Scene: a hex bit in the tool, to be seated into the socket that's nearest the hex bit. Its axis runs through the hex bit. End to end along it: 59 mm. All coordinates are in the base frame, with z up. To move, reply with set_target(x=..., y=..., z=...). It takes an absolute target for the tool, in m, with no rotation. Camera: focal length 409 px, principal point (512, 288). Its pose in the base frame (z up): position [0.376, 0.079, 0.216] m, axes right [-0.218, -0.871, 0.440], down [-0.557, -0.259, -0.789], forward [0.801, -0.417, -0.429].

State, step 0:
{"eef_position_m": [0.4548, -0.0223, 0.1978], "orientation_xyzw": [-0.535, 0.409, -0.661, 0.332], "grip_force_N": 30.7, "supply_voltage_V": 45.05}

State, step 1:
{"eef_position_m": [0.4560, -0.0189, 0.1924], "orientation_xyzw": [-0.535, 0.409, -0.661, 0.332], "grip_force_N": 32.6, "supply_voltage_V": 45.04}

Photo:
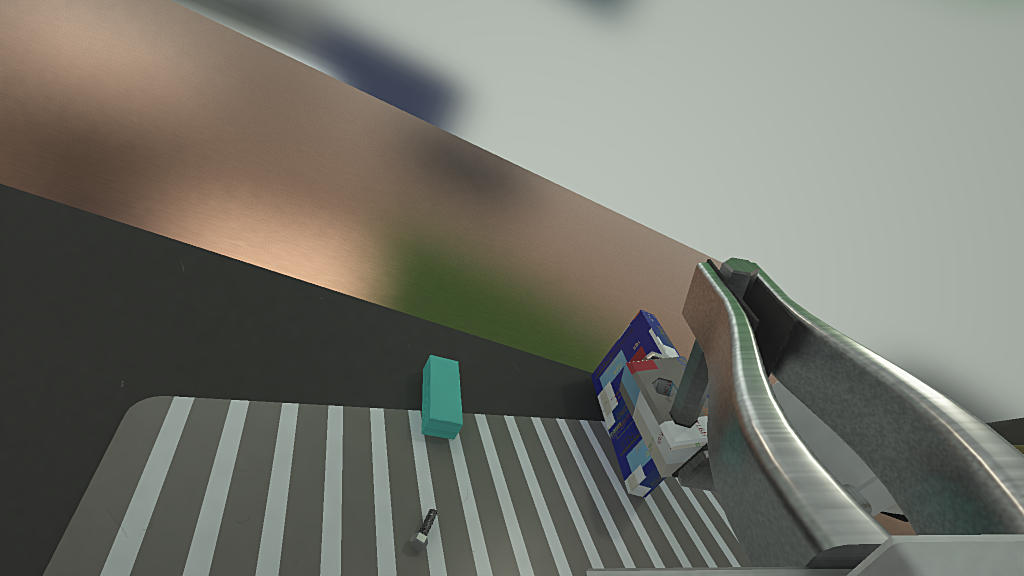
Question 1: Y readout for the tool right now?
-0.0189 m
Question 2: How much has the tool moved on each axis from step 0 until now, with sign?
[0.0012, 0.0034, -0.0054]
